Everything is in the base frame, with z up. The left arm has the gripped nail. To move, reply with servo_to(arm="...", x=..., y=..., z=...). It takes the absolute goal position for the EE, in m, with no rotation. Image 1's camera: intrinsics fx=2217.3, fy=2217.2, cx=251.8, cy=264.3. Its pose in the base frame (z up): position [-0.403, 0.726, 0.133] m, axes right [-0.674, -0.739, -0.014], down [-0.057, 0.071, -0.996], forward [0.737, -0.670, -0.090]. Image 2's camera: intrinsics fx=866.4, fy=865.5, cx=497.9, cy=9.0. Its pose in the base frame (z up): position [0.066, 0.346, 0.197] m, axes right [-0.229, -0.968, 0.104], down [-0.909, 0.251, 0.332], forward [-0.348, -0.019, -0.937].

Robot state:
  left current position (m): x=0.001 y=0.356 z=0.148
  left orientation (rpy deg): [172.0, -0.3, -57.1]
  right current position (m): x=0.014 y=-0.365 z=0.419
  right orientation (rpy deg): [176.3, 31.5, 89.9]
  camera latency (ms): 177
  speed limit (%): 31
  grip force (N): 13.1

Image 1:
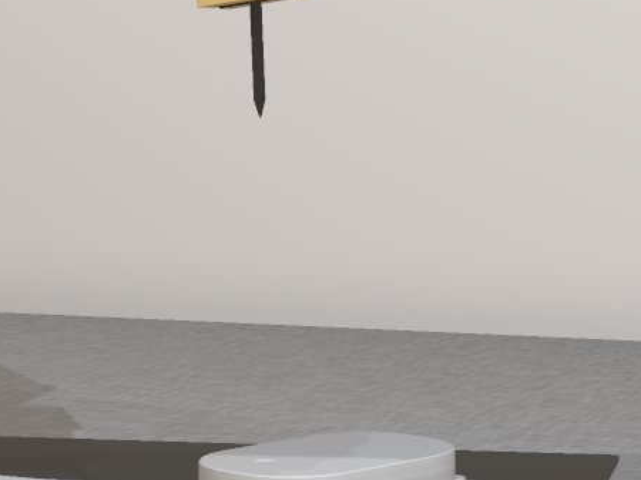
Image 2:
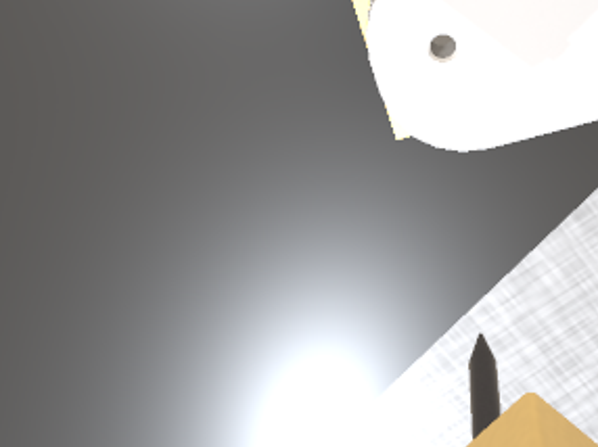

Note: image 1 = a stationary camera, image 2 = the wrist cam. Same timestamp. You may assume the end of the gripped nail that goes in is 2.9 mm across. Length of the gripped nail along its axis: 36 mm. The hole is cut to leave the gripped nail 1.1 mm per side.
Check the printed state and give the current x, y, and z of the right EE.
x=0.014 y=-0.365 z=0.419
